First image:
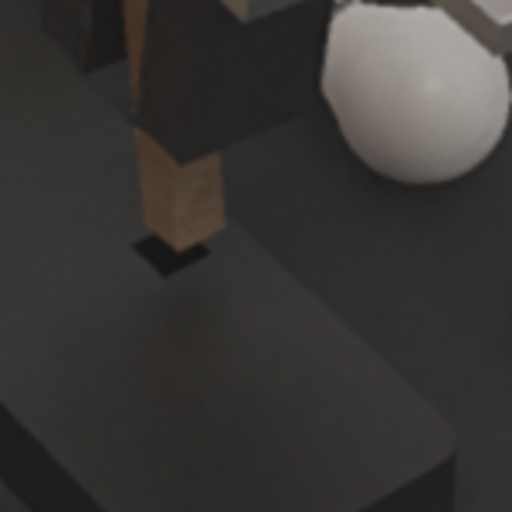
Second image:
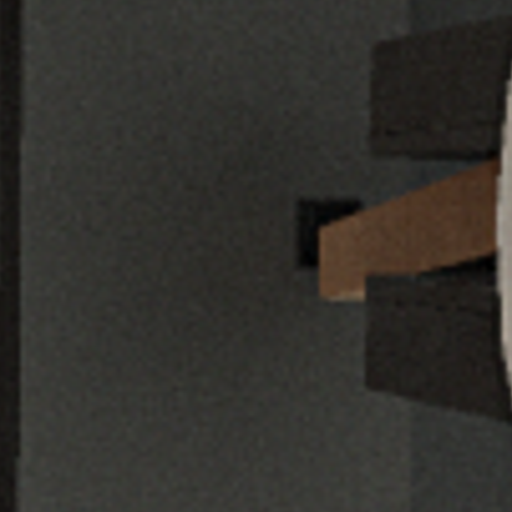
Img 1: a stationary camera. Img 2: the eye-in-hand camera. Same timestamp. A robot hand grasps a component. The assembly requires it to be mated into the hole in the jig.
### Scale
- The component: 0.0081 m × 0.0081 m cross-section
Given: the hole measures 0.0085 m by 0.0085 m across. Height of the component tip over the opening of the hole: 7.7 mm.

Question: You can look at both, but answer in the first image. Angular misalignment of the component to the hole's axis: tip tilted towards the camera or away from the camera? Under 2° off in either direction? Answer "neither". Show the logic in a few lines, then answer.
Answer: Tip at (185, 225)
10 mm back along its center line: (179, 169)
If it were straight, that would be at (184, 173)
The difference has a component of 4.6 px away from the camera
At about 4.93 px/mm, that's 4.6 / 4.93 = 0.9 mm
Its rear end leans asin(0.9 / 10) = 5° that way, so its tip points towards the camera
So: towards

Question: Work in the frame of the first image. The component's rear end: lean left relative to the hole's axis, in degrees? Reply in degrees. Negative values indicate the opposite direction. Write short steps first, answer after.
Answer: Tip at (185, 225)
10 mm back along its center line: (179, 169)
If it were straight, that would be at (184, 173)
The difference has a component of 4.0 px left
At about 7.23 px/mm, that's 4.0 / 7.23 = 0.6 mm
Its rear end leans asin(0.6 / 10) = 3° that way, so its tip points right
So: 3

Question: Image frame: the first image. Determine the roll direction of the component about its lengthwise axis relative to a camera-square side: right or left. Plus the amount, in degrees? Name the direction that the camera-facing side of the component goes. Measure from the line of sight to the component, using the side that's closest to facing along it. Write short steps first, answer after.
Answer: Across its tip, its midline runs from (161, 237) to (208, 213)
Square to the camera, that would run from (156, 228) to (213, 222)
So it's rolled about 32° right
So: right, 32°

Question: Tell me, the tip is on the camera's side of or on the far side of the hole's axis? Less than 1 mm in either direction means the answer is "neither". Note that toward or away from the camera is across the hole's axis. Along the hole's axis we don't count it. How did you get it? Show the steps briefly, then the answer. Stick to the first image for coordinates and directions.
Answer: The first image: tip at (185, 225), hole at (171, 249)
The second image: tip at (352, 264), hole at (329, 233)
Let g be the gap along the axis, d the offset away from the first image's camera, and s the offset to the right in the first image
s ≈ 2.0 mm
In the first image it looks 3.2 mm out along the axis: 0.72 g + 0.7 d = 3.2
In the second image it looks 3.8 mm across the axis (down is positive): -0.76 d + 0.65 s = 3.8
Solving: g = 7.6 mm, d = -3.3 mm
So: camera's side

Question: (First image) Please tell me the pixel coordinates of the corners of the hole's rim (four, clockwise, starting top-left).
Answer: (129, 245), (178, 220), (212, 253), (164, 278)

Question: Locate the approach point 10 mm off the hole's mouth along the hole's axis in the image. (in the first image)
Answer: (169, 197)

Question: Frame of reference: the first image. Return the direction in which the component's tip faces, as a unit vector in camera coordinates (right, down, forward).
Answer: [0.02, 0.83, 0.56]

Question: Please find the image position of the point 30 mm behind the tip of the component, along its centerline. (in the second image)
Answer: (474, 225)

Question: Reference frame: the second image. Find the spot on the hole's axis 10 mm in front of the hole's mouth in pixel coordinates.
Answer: (361, 230)

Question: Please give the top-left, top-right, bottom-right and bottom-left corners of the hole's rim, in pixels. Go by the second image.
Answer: (295, 197), (361, 199), (362, 268), (295, 268)

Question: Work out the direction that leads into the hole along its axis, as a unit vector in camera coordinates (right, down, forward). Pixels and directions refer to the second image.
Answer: [-0.46, 0.04, 0.88]

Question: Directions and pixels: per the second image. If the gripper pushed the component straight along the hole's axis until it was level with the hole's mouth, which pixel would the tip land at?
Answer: (327, 265)

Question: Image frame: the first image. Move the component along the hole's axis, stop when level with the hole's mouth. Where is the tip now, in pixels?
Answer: (186, 265)

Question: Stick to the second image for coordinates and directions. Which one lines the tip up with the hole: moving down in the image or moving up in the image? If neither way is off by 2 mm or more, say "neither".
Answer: up
